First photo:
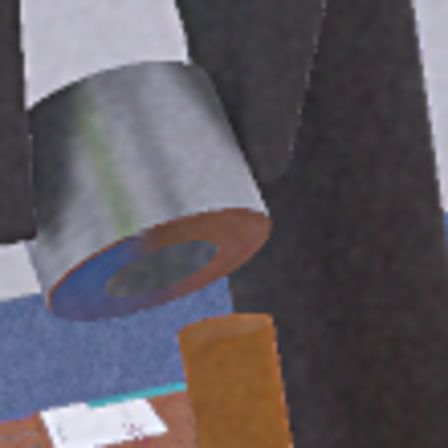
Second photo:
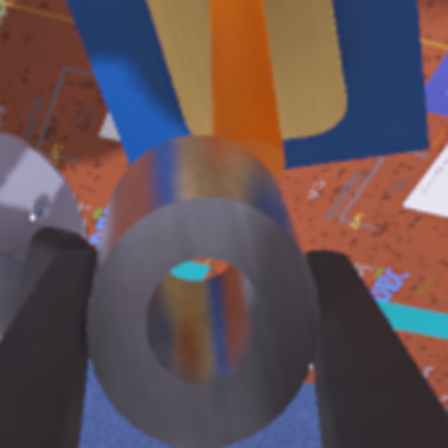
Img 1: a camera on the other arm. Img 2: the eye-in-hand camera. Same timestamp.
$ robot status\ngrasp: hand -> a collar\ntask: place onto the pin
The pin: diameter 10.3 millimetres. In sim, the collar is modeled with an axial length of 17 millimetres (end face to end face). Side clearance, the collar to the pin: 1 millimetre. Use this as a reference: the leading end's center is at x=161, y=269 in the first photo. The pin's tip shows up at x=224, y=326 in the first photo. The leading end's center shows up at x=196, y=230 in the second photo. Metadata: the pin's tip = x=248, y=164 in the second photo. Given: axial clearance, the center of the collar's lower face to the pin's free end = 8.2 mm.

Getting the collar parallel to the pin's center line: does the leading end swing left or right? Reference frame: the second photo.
Right
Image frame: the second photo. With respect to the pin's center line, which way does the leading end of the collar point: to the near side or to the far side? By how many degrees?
31° to the far side
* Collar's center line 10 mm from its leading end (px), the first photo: x=128, y=184
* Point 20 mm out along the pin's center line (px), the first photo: x=195, y=141
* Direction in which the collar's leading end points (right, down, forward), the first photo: [0.38, 0.85, -0.37]
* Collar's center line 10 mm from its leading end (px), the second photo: x=200, y=277
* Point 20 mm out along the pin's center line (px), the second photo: x=260, y=325
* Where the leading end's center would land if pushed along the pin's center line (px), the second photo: x=197, y=172
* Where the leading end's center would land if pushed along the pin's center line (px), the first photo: x=174, y=346
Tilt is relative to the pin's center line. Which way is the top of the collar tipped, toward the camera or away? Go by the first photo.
away
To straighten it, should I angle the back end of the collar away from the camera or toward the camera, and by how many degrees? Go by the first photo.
Toward the camera, 29 degrees
